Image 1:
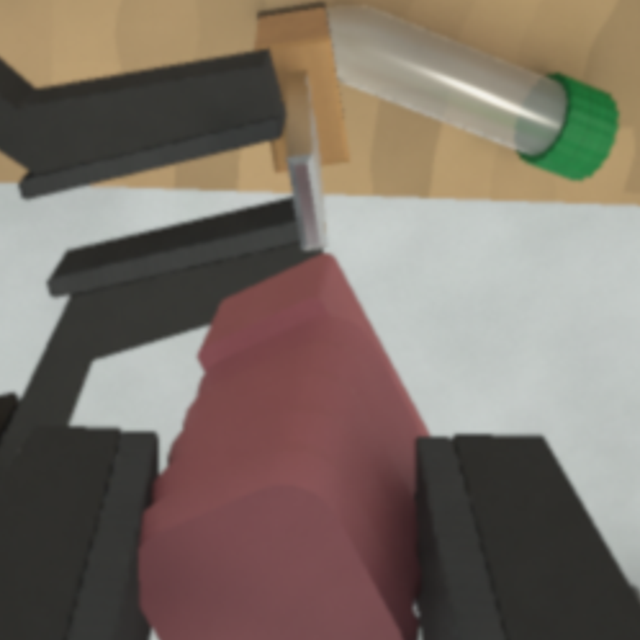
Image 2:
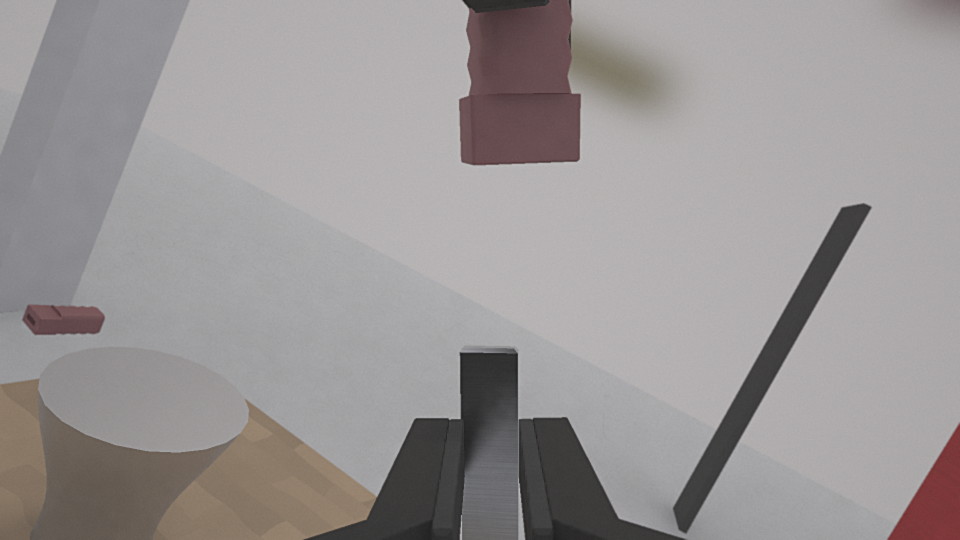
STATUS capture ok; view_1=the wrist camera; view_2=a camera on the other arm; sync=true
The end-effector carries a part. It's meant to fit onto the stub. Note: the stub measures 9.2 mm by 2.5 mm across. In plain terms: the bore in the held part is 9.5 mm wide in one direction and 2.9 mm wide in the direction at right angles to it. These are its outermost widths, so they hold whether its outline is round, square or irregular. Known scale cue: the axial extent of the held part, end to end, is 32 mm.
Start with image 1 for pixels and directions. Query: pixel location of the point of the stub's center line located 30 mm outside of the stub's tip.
(313, 316)
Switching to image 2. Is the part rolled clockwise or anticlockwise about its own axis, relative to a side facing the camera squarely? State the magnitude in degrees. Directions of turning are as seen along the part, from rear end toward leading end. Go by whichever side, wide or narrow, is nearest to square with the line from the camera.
17° anticlockwise
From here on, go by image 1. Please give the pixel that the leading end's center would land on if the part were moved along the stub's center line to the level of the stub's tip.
(317, 251)
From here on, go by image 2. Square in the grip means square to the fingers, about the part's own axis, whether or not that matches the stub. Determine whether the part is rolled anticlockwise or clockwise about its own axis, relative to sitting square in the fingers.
anticlockwise
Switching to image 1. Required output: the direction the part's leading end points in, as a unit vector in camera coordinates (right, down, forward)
[0.18, -0.14, 0.97]
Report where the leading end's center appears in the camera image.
(325, 371)
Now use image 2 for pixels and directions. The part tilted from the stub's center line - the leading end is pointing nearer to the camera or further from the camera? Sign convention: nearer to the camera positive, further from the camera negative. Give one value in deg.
-7
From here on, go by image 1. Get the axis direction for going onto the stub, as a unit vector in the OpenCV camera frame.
[0.05, -0.13, 0.99]
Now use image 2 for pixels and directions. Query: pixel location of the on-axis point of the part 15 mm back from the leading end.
(517, 58)
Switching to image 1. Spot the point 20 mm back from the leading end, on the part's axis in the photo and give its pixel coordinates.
(293, 504)
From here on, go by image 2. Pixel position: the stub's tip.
(489, 346)
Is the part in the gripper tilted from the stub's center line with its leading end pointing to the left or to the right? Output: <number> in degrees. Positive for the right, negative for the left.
1
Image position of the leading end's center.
(518, 162)
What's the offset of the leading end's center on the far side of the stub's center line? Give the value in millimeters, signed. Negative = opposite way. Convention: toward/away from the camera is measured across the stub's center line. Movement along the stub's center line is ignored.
-0.1
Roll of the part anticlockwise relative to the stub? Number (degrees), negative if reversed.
19
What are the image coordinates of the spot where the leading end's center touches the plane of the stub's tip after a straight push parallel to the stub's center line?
(518, 347)
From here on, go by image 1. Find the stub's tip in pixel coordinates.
(307, 204)
